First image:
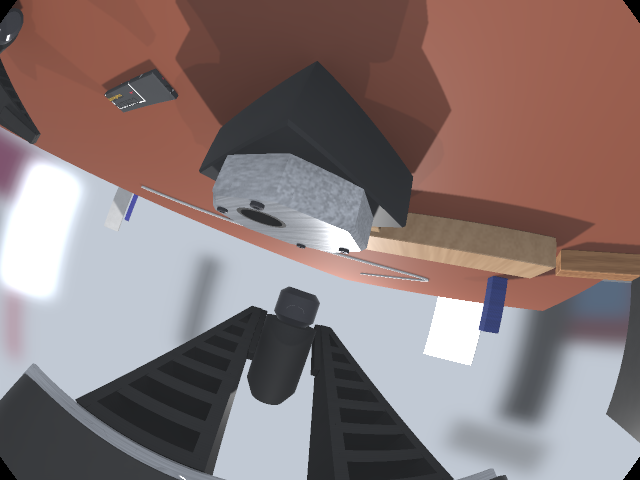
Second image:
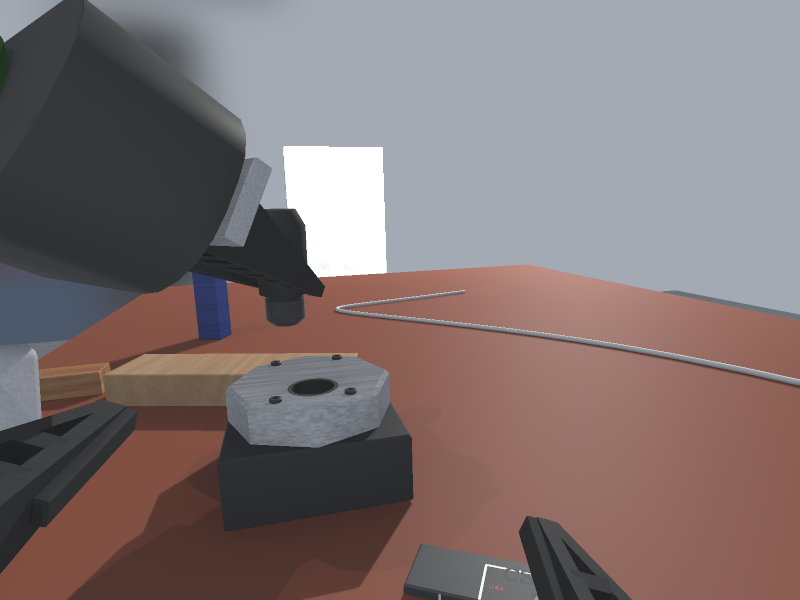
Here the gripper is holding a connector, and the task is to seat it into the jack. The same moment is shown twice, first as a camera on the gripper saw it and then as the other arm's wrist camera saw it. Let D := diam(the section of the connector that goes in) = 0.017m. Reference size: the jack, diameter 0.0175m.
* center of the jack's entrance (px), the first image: (261, 218)
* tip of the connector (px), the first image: (302, 291)
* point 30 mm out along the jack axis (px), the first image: (237, 292)
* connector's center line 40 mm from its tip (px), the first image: (273, 378)
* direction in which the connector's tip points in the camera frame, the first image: [0.31, -0.92, 0.23]
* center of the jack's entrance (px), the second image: (313, 386)
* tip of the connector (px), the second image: (286, 322)
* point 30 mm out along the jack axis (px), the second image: (308, 315)
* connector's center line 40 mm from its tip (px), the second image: (280, 232)
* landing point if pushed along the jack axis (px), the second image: (289, 371)
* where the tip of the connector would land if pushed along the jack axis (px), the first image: (317, 239)

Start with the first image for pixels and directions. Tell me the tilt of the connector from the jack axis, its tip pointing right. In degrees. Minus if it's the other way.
3

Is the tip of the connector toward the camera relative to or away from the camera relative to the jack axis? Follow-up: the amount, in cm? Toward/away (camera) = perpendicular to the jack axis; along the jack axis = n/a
away, 0.73 cm

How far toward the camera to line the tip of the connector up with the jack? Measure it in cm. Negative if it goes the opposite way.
0.73

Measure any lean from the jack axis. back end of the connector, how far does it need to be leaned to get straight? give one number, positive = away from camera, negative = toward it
+2°

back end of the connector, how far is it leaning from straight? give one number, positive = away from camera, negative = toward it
-2°

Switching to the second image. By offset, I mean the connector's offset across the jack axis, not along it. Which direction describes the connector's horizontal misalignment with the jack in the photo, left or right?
Left

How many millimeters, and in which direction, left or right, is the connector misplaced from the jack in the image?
9.4 mm, left
